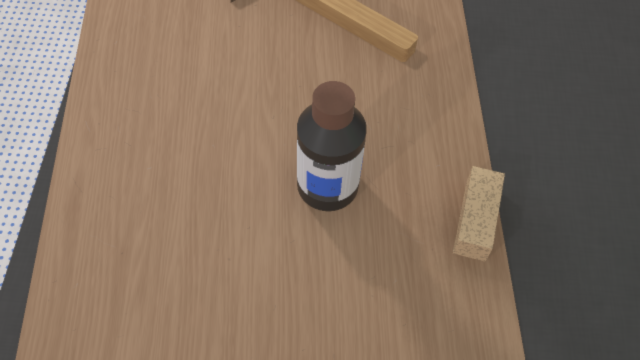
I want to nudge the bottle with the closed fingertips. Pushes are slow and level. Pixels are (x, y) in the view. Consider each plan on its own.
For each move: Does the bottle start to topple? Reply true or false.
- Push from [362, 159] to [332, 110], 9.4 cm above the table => true
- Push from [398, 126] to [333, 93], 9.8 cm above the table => true
